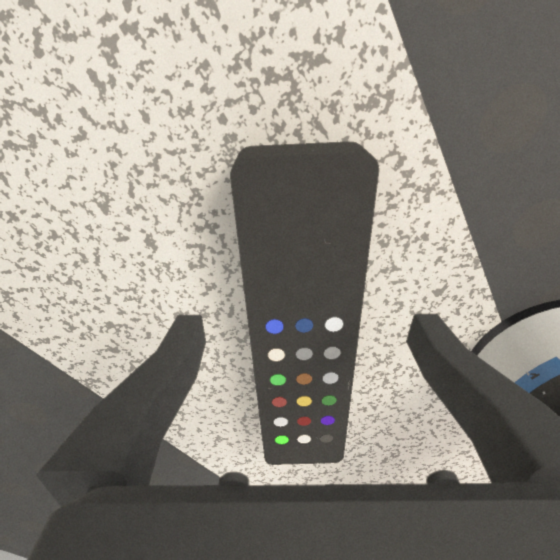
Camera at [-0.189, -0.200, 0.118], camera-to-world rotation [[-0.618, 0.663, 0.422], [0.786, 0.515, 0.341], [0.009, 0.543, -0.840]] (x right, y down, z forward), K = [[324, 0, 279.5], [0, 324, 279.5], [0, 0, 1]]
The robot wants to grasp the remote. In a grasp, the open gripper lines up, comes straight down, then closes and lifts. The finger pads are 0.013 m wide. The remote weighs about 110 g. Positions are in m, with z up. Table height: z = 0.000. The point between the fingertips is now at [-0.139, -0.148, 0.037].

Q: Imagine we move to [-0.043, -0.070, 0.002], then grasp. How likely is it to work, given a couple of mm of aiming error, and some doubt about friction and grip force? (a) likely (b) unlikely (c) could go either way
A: b
